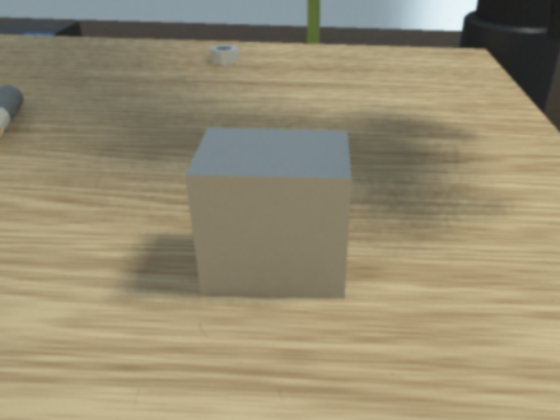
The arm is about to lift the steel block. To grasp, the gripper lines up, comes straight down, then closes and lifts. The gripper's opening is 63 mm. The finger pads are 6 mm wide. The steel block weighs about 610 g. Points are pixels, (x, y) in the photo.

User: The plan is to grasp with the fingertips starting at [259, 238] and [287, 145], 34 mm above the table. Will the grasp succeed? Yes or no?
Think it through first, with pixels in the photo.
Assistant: Way in: clear.
The fingers overlap it by 12 mm from their tips.
Width at the pads: 35 mm
Once gripped, the pads press on it head-on.
Weight: about 610 g
Center of mass: [275, 212], 1 mm horizontally from the middle of where it's gripped
The pads can hold that.
Answer: Yes
